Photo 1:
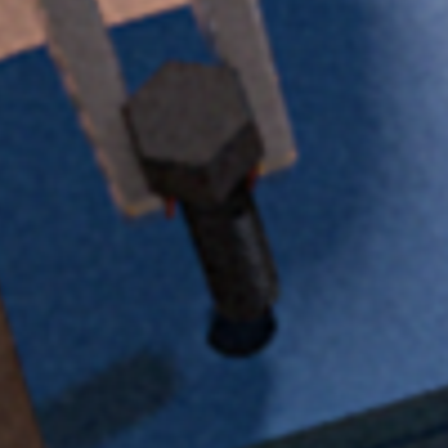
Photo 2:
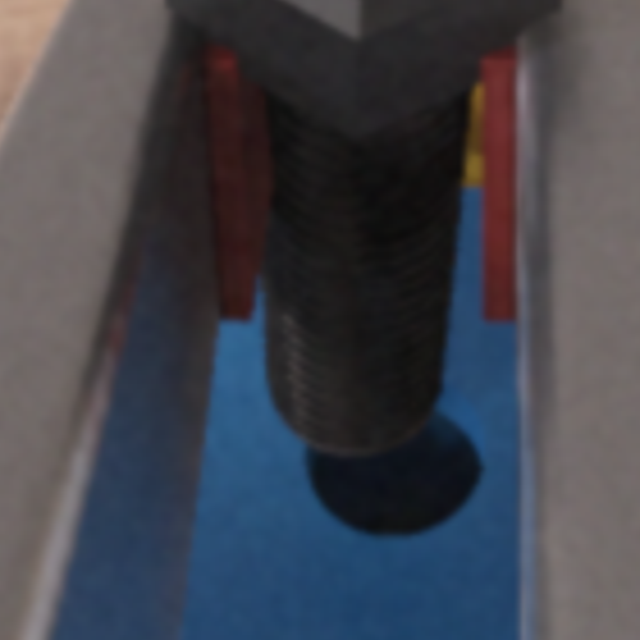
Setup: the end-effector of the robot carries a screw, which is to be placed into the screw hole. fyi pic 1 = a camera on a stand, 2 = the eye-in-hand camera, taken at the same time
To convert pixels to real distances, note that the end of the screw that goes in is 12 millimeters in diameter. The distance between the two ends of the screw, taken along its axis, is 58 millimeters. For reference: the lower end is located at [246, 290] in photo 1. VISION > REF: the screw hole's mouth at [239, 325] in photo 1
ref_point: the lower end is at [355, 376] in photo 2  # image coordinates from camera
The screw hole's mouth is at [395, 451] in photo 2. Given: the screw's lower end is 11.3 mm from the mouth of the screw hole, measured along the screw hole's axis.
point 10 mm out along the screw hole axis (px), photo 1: [234, 298]
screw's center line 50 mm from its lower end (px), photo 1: [196, 140]
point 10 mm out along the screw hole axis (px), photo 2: [389, 385]
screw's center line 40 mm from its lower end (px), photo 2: [365, 46]
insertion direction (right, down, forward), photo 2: [0.00, 0.63, 0.78]
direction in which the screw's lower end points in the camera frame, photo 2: [-0.06, 0.61, 0.79]
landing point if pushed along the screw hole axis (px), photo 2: [363, 451]
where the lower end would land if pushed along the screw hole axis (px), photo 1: [252, 321]
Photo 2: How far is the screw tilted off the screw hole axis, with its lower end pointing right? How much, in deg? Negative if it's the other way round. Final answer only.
-3
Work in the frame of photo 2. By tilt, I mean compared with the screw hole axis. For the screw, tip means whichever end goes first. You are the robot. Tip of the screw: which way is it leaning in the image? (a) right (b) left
b
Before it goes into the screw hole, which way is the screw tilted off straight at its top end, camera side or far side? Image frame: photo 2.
Camera side
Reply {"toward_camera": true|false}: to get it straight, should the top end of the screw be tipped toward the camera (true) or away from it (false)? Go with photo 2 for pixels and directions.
{"toward_camera": false}
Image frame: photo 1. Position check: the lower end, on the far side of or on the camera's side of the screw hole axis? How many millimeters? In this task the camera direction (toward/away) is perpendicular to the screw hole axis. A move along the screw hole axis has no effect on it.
far side, 0.3 mm
